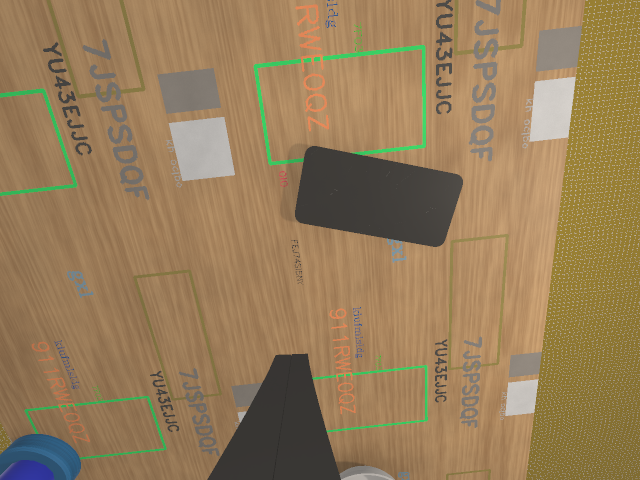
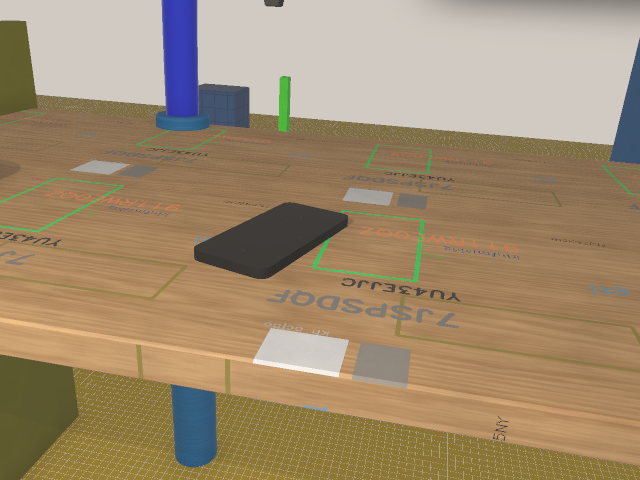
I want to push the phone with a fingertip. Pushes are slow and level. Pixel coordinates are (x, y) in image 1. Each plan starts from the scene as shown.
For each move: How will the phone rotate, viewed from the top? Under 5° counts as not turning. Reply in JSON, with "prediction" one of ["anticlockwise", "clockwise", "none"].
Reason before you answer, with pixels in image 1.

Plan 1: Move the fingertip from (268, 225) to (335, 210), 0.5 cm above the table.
Center of mass: (377, 198)
Looking along the push, its line passes 0.2 cm right of the center of mass.
That leaves almost no lever to turn it.
Answer: {"prediction": "none"}

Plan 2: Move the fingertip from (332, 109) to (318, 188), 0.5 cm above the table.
Center of mass: (377, 198)
Looking along the push, its line passes 6.0 cm right of the center of mass.
Pushing on the right turns it counterclockwise.
Answer: {"prediction": "anticlockwise"}

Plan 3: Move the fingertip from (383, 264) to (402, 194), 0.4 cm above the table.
Center of mass: (377, 198)
Looking along the push, its line passes 2.4 cm right of the center of mass.
Pushing on the right turns it counterclockwise.
Answer: {"prediction": "anticlockwise"}

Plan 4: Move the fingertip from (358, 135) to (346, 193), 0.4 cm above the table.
Center of mass: (377, 198)
Looking along the push, its line passes 3.1 cm right of the center of mass.
Pushing on the right turns it counterclockwise.
Answer: {"prediction": "anticlockwise"}

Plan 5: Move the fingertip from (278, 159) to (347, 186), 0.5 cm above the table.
Center of mass: (377, 198)
The line of the push goes through the center of mass.
That leaves almost no lever to turn it.
Answer: {"prediction": "none"}

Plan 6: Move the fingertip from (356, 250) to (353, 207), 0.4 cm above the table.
Center of mass: (377, 198)
Looking along the push, its line passes 2.4 cm left of the center of mass.
Pushing on the left turns it clockwise.
Answer: {"prediction": "clockwise"}

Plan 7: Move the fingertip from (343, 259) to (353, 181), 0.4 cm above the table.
Center of mass: (377, 198)
Looking along the push, its line passes 2.6 cm left of the center of mass.
Pushing on the left turns it clockwise.
Answer: {"prediction": "clockwise"}

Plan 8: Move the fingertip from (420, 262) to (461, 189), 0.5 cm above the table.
Center of mass: (377, 198)
Looking along the push, its line passes 7.4 cm right of the center of mass.
Pushing on the right turns it counterclockwise.
Answer: {"prediction": "anticlockwise"}
